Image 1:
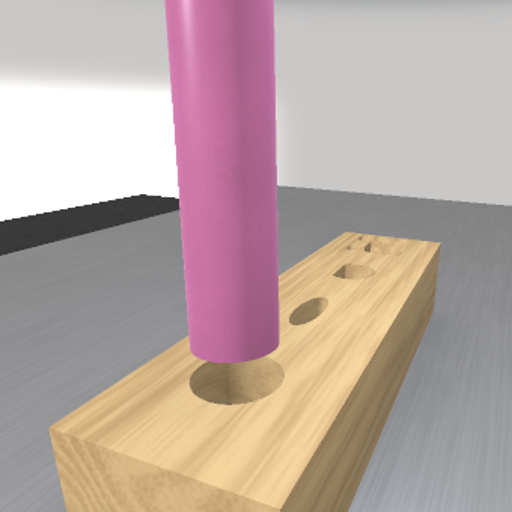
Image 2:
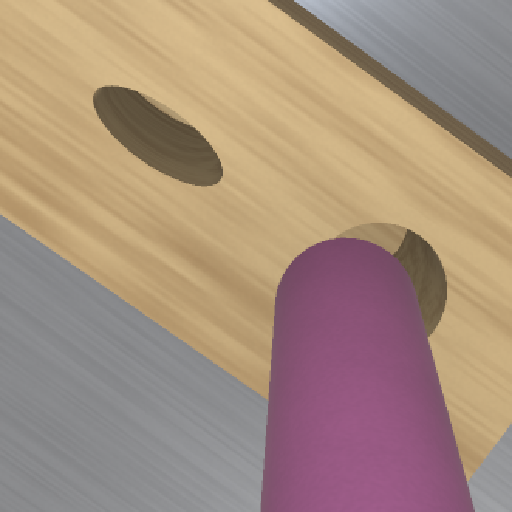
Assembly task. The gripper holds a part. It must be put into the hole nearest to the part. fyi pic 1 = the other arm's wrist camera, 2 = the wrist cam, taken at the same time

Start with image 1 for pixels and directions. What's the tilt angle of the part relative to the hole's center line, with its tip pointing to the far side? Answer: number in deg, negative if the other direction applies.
-4
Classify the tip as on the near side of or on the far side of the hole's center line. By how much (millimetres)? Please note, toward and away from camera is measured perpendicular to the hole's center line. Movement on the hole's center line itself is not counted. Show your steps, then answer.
Image 1: tip at [235, 343], hole at [237, 376]
Image 2: tip at [346, 307], hole at [377, 291]
Let g be the gap along the axis, d the offset away from image 1's camera, and s the offset to the right in image 1
s ≈ -0.2 mm
In image 1 it looks 9.6 mm out along the axis: 0.85 g + 0.53 d = 9.6
In image 2 it looks -6.3 mm across the axis (right is positive): -0.93 d + 0.37 s = -6.3
Solving: g = 7.1 mm, d = 6.7 mm
Answer: Far side, 6.7 mm
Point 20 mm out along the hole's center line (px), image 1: [234, 312]
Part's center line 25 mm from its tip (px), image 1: [231, 260]
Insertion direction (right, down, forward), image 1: [-0.02, 0.95, 0.33]
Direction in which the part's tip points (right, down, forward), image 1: [-0.01, 0.97, 0.26]
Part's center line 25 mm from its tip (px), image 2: [352, 373]
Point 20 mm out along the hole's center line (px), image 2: [394, 339]
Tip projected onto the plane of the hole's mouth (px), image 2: [341, 291]
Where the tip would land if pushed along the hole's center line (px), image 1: [236, 364]
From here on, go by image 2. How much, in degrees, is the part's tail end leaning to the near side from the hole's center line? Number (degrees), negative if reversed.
2
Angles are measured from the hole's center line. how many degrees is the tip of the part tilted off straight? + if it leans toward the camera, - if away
-2°
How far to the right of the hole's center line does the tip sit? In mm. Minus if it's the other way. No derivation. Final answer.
-6.4
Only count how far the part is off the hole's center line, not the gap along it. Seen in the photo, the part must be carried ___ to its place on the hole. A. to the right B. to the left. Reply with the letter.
A
